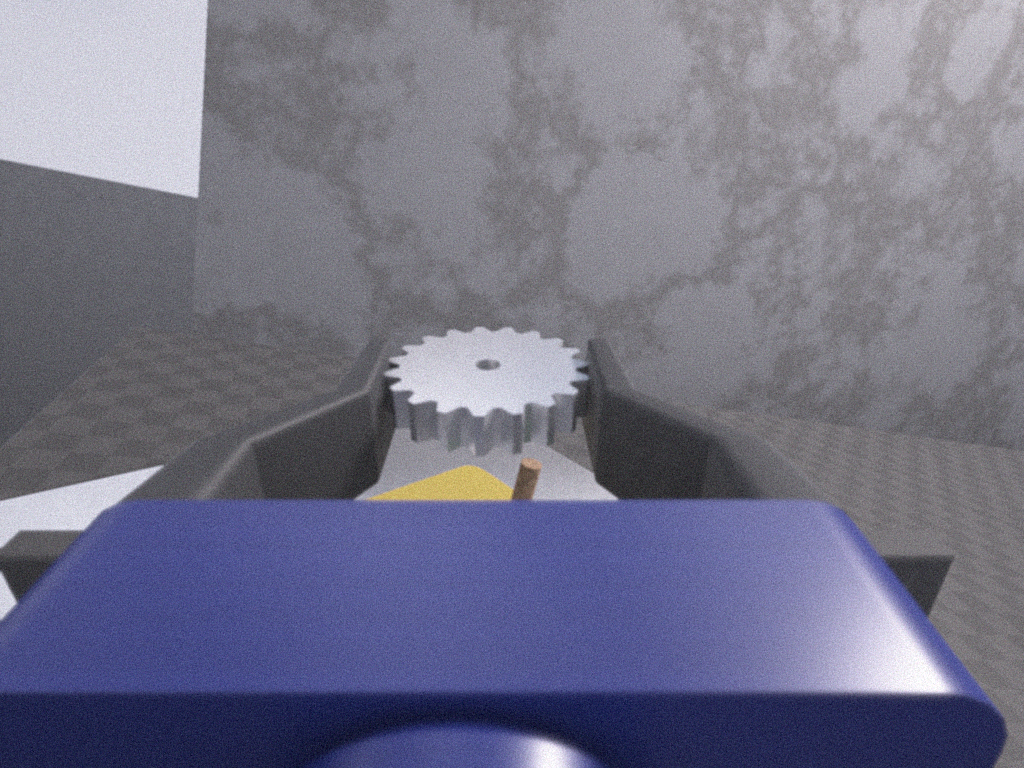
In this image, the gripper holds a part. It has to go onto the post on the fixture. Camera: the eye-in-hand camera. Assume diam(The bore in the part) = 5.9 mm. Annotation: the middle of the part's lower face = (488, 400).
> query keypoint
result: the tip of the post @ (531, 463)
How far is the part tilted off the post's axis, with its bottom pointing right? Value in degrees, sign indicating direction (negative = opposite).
+12

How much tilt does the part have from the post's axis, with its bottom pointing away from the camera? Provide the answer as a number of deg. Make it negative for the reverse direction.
+8

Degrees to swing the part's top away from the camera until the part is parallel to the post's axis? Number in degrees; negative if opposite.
+8

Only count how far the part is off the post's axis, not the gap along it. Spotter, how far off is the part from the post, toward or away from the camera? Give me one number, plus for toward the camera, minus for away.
+8.5 mm

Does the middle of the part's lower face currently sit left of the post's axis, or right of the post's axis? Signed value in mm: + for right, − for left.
-14.3

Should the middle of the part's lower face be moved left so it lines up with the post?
no
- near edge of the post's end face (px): (530, 468)
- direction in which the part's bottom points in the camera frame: [0.00, 0.89, 0.45]
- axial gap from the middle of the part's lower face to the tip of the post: 17.5 mm
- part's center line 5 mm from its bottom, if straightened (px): (492, 381)
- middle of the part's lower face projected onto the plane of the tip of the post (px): (473, 464)
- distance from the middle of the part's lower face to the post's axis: 16.6 mm
